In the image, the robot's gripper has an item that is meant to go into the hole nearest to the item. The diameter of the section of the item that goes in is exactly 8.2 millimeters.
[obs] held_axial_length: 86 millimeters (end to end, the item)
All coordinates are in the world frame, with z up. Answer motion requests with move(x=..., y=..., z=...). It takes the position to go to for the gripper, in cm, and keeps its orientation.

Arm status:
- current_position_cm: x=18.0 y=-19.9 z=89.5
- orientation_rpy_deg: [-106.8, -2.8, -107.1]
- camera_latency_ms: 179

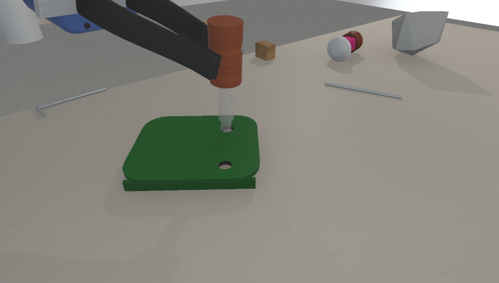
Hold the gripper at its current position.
move(x=18.0, y=-19.9, z=89.5)

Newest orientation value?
[-106.8, -2.8, -107.1]
